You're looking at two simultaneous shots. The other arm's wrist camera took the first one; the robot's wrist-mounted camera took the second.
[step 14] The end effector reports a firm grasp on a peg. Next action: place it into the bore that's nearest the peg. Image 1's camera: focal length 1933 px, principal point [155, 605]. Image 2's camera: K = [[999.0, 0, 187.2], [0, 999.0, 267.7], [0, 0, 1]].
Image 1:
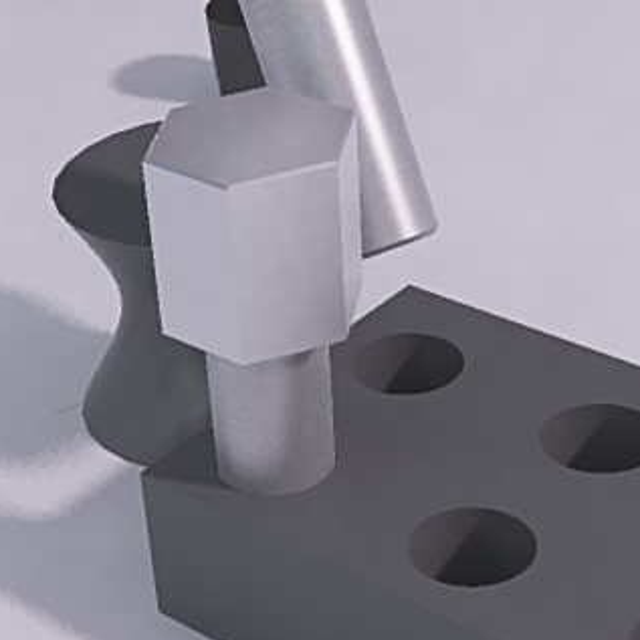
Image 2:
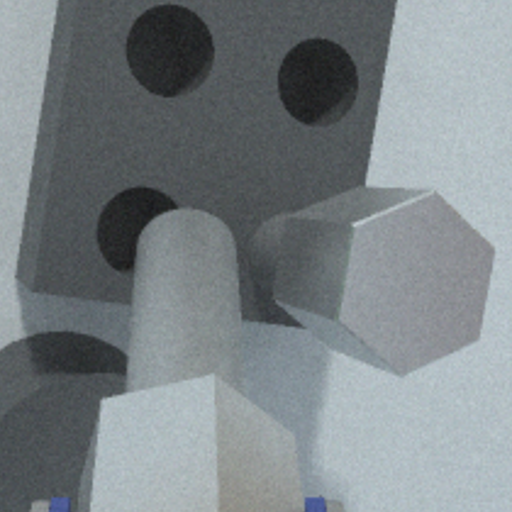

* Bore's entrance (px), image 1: [406, 363]
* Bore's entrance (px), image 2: [141, 232]
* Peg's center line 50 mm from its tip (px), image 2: [185, 430]

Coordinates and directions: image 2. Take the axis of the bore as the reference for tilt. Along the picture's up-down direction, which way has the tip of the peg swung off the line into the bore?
Upward

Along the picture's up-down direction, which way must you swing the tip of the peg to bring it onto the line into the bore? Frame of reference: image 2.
Downward
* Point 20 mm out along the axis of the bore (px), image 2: [166, 239]
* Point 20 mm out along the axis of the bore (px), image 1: [404, 259]
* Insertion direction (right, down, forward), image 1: [0.10, 0.77, 0.63]

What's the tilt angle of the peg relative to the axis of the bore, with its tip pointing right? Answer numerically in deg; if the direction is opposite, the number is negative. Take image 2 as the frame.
14.6

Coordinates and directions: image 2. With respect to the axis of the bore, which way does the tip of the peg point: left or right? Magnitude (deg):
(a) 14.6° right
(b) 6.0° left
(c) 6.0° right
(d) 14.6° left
a
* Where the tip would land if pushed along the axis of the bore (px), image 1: [388, 370]
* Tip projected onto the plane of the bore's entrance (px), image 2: [155, 240]
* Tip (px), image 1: [384, 250]
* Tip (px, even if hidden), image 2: [186, 249]

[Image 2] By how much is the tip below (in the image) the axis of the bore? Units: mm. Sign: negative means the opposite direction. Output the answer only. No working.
2

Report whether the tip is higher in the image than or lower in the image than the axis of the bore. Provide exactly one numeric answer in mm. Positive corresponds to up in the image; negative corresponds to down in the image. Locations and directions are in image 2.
-2

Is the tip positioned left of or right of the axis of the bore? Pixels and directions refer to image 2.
Right

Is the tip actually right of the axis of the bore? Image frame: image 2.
Yes
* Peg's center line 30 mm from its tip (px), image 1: [324, 70]

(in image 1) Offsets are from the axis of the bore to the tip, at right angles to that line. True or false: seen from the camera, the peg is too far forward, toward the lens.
True
